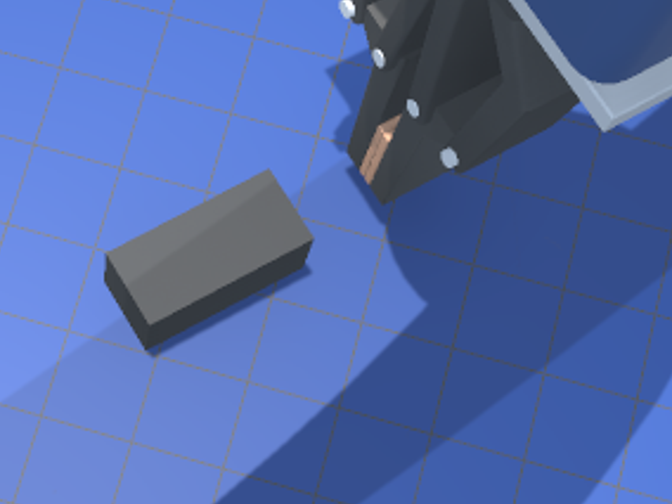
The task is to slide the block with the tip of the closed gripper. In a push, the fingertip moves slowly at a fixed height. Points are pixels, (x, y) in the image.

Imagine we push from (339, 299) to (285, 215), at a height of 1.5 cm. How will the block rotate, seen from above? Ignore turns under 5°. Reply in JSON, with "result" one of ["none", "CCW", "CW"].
{"result": "CCW"}
